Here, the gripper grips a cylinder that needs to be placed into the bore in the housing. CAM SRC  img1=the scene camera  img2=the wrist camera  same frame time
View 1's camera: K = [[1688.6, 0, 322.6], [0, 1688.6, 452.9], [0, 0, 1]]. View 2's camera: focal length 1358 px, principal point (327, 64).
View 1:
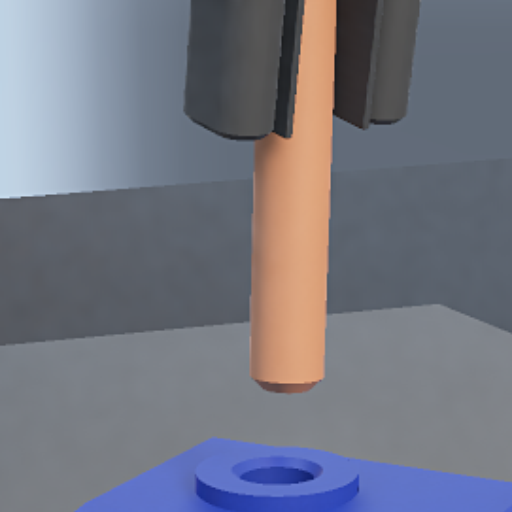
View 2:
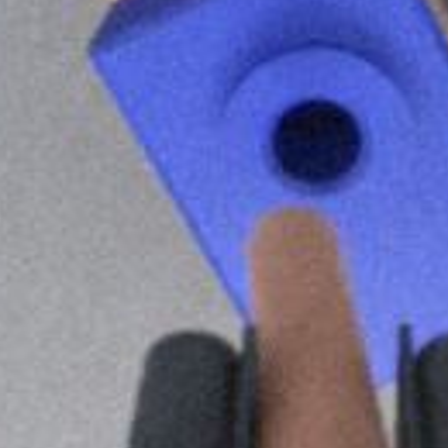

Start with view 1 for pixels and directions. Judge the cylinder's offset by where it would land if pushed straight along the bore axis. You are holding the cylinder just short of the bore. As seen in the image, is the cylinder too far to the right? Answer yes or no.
Yes
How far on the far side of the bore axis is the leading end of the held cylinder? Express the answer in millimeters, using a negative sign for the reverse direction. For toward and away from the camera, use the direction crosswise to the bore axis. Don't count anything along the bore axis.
-7
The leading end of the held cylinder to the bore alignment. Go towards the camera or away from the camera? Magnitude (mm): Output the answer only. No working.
Away, 7 mm
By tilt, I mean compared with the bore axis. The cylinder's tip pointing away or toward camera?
toward
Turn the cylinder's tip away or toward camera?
away
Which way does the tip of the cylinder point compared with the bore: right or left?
Left
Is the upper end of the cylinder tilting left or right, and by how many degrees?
Right, 1.6 degrees
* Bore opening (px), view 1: (277, 470)
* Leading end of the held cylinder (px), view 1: (286, 388)
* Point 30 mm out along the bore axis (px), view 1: (277, 263)
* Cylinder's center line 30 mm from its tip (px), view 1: (292, 166)
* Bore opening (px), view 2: (317, 144)
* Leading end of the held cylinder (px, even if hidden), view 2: (291, 242)
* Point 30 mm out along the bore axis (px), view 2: (324, 242)
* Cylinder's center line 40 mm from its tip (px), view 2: (318, 423)
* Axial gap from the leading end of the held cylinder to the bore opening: 14 mm
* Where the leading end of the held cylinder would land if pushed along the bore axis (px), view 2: (290, 197)
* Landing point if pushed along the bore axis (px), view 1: (285, 486)
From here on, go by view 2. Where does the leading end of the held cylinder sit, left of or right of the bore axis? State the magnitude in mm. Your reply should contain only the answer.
Left, 3 mm
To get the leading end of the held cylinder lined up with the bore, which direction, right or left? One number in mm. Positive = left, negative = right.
-3
